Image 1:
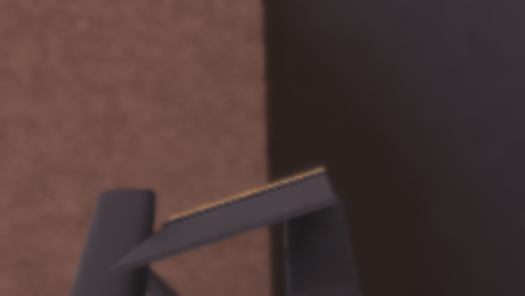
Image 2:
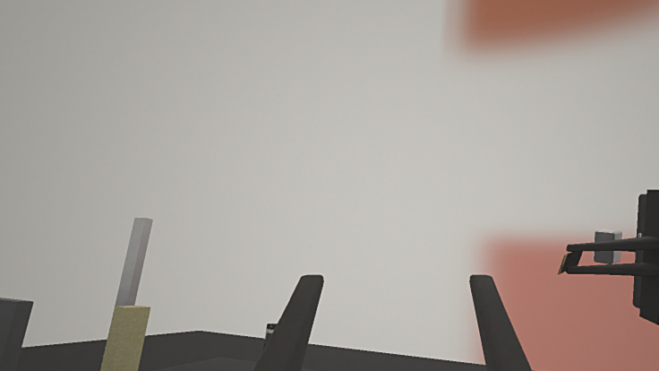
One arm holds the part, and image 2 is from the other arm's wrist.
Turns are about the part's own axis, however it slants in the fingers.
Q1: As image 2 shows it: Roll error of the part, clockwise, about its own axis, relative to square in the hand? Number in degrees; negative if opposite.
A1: 18.1
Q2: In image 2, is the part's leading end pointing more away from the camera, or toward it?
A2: Toward
